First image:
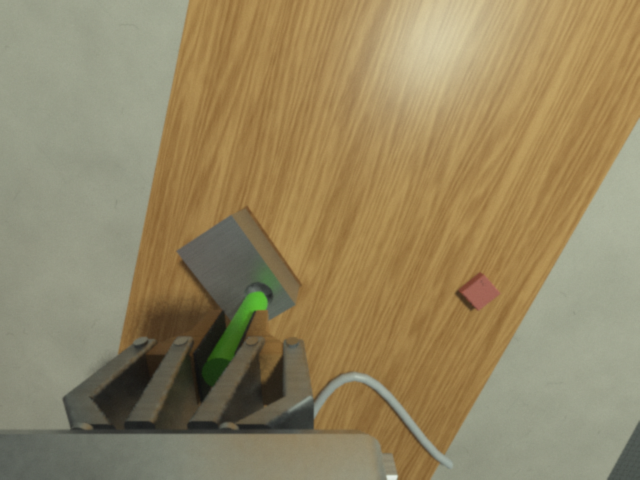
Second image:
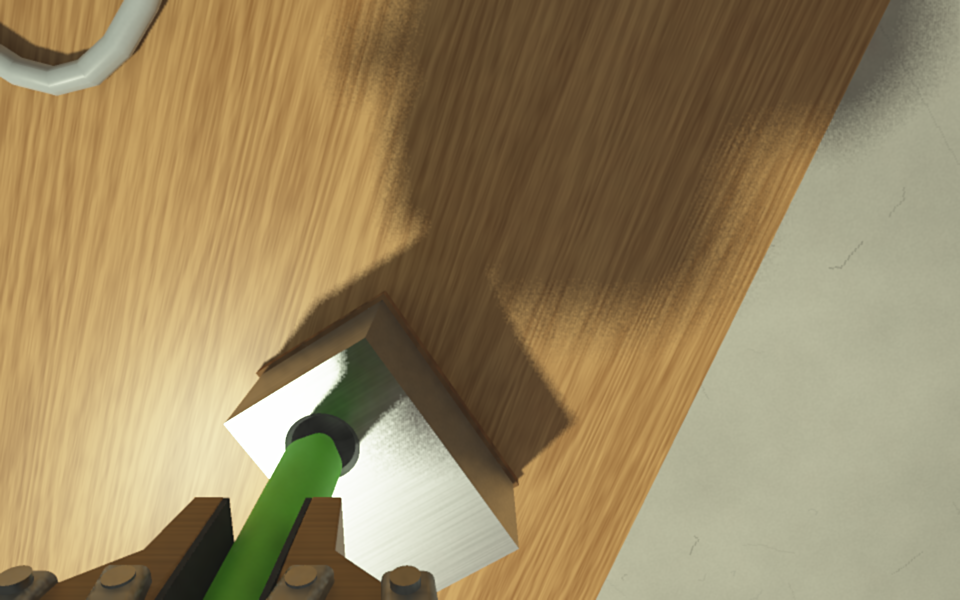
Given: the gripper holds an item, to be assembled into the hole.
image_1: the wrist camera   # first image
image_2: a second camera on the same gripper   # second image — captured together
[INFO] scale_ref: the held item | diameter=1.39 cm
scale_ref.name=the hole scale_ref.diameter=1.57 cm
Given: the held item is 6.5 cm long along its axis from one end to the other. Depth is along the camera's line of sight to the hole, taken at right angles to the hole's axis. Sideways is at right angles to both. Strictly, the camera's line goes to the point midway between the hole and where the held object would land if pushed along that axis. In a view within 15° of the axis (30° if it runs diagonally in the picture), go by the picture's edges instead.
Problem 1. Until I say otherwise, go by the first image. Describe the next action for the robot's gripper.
It's lined up and straight, so slide it straight in.
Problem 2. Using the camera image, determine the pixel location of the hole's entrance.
(258, 295)
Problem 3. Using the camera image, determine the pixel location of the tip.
(259, 296)
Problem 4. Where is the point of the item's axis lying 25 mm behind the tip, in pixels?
(248, 317)
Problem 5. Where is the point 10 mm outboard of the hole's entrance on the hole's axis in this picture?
(254, 303)
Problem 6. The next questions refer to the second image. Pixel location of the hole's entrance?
(322, 447)
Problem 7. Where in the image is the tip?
(320, 446)
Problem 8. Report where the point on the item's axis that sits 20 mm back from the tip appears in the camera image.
(298, 493)
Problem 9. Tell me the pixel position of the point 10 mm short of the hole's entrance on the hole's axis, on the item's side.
(312, 469)
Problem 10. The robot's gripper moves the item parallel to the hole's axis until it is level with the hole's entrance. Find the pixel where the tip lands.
(320, 445)
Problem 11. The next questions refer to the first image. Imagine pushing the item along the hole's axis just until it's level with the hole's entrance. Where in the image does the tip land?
(259, 296)
